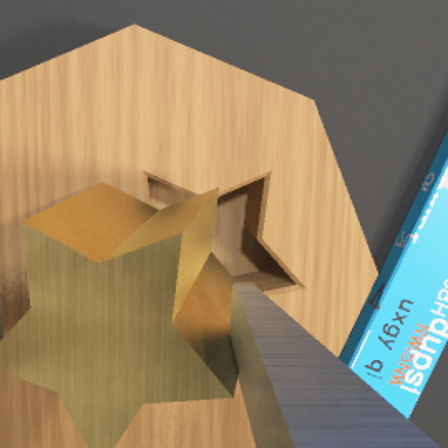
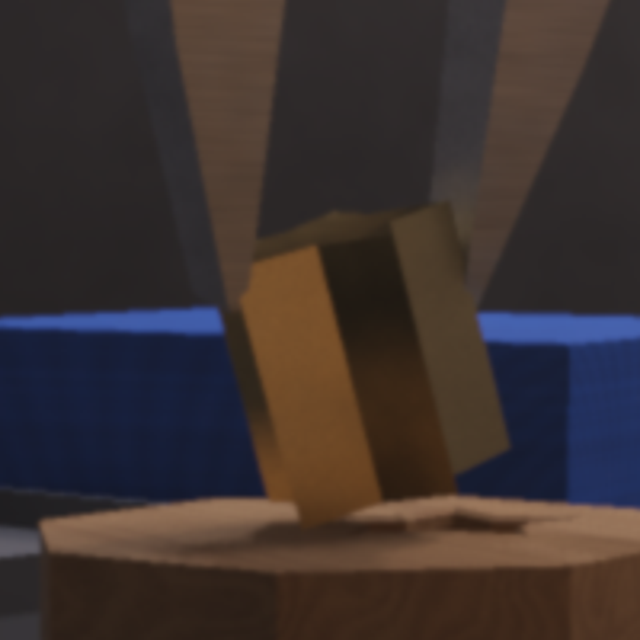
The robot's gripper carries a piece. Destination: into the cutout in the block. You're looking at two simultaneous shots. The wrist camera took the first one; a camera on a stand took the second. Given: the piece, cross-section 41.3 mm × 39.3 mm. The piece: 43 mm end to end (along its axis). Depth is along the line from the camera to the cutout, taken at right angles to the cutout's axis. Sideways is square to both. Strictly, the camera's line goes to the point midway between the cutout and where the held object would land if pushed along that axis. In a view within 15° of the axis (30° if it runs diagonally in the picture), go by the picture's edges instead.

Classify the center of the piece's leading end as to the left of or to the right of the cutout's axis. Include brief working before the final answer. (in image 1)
Leading end at [158, 263], cutout at [205, 256]
Gap along the axis ≈ 6.7 mm
Pushed straight in, it lands at [156, 255]
Its miss has a component of 45.2 px left
Scale that way ≈ 4.38 px/mm
Offset = 45.2 / 4.38 = 10.3 mm
So: Left
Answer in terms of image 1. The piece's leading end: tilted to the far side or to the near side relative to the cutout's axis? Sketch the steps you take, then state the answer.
Leading end at [158, 263]
30 mm back along its center line: [121, 310]
If it were straight, that would be at [170, 313]
The difference has a component of 17.0 px to the near side
At about 5.58 px/mm, that's 17.0 / 5.58 = 3.0 mm
Its tail end leans asin(3.0 / 30) = 6° that way, so its leading end points to the far side
So: Far side
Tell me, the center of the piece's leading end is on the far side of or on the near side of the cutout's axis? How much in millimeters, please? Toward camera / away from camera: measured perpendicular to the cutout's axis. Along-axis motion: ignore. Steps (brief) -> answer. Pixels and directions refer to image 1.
Image 1: leading end at [158, 263], cutout at [205, 256]
Image 2: leading end at [387, 485], cutout at [445, 521]
Let g be the gap along the axis, d the offset away from image 1's camera, and s the offset to the right in image 1
s ≈ -10.3 mm
In image 1 it looks -3.0 mm out along the axis: 0.3 g + 0.95 d + 0.11 s = -3.0
In image 2 it looks 6.0 mm out along the axis: 0.99 g - 0.07 d + 0.09 s = 6.0
Solving: g = 6.7 mm, d = -4.1 mm
So: 4.1 mm to the near side
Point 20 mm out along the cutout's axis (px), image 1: [219, 283]
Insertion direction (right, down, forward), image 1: [0.00, -0.13, 0.99]
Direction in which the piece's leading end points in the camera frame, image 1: [0.28, -0.12, 0.95]
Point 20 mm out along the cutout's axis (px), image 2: [445, 402]
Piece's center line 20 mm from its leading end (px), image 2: [357, 369]
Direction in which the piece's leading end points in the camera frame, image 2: [0.20, 0.94, 0.27]
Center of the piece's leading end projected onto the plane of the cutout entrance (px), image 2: [387, 525]
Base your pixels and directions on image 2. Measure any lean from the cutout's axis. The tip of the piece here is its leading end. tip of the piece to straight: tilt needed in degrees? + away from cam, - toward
-8°
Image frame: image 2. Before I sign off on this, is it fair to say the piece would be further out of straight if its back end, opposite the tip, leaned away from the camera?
No
